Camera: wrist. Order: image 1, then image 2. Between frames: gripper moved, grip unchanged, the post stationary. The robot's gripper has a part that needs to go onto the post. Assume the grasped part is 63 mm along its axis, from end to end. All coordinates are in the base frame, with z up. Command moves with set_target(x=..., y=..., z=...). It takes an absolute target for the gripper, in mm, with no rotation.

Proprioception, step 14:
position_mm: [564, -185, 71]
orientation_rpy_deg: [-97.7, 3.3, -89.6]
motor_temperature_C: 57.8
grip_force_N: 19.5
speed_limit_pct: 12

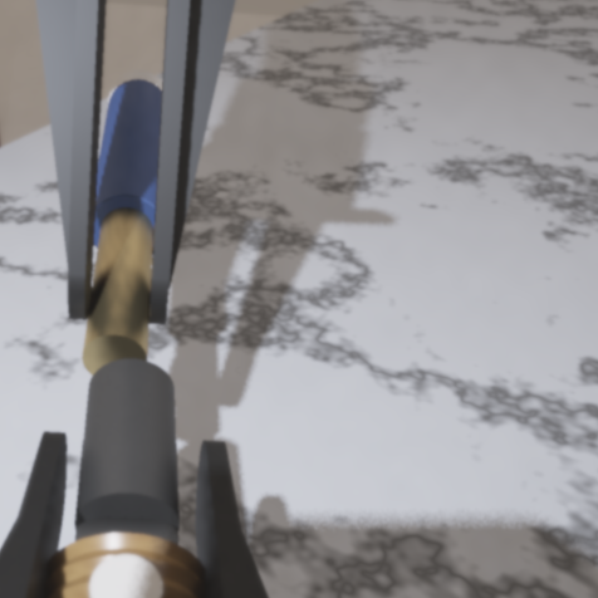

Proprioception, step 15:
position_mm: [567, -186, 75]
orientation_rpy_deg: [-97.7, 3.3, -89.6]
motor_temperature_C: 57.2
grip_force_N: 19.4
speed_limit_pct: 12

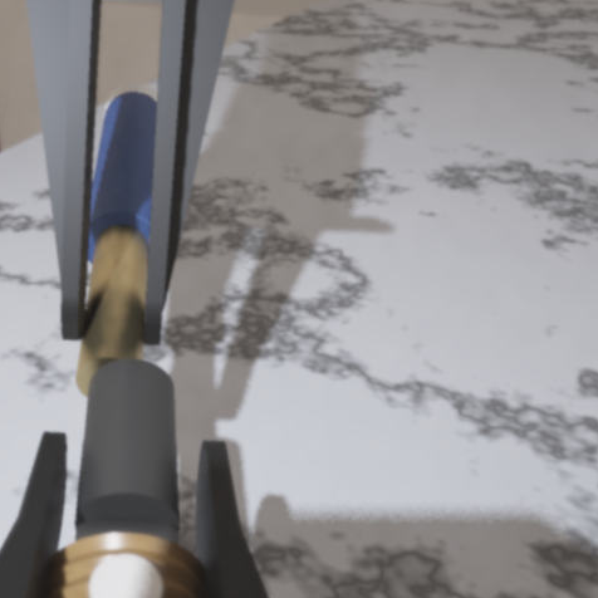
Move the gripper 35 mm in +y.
set_target(x=567, y=-151, z=75)
